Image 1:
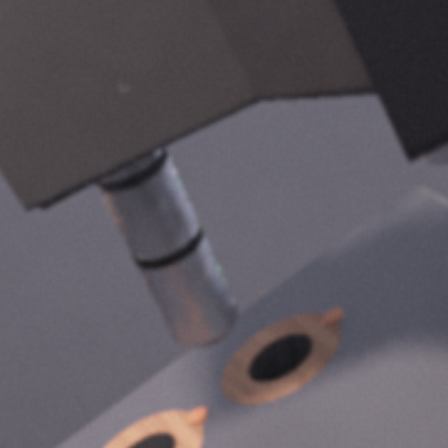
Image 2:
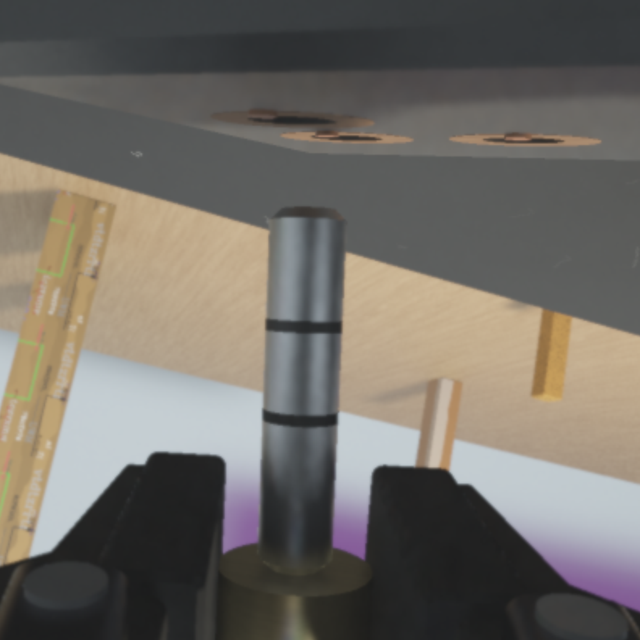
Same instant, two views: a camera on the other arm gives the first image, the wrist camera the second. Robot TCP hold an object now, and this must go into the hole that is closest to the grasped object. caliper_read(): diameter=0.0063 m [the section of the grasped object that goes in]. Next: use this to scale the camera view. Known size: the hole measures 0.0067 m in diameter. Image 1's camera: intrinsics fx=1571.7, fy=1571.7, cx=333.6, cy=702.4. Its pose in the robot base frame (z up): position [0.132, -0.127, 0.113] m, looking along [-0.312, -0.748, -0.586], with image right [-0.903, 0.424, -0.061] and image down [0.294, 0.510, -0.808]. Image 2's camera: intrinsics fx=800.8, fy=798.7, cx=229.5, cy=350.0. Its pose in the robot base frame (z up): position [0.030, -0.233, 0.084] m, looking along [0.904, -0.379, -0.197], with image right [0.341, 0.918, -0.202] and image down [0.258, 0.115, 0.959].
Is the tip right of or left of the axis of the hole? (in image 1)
Left

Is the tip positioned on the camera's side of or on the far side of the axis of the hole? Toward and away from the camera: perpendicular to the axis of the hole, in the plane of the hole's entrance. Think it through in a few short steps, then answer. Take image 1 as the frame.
Image 1: tip at (209, 331), hole at (280, 358)
Image 2: tip at (308, 209), hole at (291, 120)
Let g be the gap along the axis, d the offset away from image 1's camera, and s the offset to the right in image 1
s ≈ -4.3 mm
In image 1 it looks 5.2 mm out along the axis: 0.87 g + 0.5 d + 0.01 s = 5.2
In image 2 it looks 1.8 mm across the axis (right is positive): -0.98 d - 0.18 s = 1.8
Solving: g = 6.6 mm, d = -1.0 mm
Answer: Camera's side

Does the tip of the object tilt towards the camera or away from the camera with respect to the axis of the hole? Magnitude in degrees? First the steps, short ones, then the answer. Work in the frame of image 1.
If it were straight, the object would be seen about 62° from end-on
It's seen about 60° from end-on
Its back end leans 62 - 60 = 2° towards the camera, so its tip points away from the camera
Answer: Away, 2°

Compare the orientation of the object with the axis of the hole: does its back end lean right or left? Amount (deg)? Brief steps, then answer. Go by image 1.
Tip at (209, 331)
10 mm back along its center line: (164, 236)
If it were straight, that would be at (153, 240)
The difference has a component of 11.5 px right
At about 11.82 px/mm, that's 11.5 / 11.82 = 1.0 mm
Its back end leans asin(1.0 / 10) = 6° that way, so its tip points left
Answer: Right, 6°

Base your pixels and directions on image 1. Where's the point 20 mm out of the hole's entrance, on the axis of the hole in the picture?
(173, 175)

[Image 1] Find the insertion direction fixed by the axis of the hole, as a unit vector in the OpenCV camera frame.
[0.42, 0.62, 0.66]

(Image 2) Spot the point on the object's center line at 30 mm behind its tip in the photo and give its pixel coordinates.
(294, 566)

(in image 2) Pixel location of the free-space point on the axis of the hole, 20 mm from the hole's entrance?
(276, 378)

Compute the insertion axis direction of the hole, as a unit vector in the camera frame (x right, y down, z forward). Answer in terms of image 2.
[0.05, -0.98, -0.19]

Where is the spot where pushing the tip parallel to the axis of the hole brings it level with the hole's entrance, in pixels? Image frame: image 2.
(313, 125)

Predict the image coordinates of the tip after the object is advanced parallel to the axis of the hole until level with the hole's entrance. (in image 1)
(243, 387)
